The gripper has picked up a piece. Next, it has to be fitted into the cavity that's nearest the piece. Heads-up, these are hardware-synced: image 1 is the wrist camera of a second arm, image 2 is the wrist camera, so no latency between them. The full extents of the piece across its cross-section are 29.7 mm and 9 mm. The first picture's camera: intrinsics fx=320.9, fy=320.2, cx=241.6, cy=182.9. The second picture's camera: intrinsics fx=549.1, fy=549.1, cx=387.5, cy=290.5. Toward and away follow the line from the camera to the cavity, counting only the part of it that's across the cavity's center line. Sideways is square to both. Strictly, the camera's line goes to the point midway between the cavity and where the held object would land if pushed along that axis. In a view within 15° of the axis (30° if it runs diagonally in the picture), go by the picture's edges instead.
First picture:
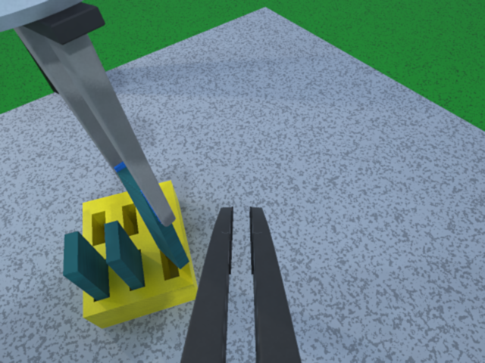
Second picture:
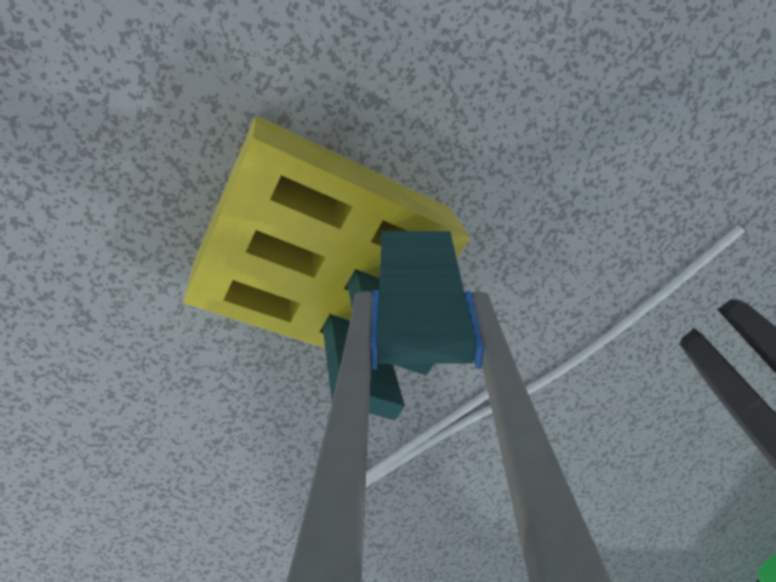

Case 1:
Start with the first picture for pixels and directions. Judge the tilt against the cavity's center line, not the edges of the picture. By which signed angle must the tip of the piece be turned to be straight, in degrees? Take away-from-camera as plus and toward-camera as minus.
+11°
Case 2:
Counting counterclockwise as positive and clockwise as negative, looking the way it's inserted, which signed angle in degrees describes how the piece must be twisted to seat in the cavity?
-29°
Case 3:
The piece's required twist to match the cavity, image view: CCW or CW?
CW
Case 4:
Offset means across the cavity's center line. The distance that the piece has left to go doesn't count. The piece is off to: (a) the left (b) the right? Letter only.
b
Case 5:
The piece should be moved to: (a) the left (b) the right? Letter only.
a
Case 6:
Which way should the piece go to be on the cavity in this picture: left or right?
left
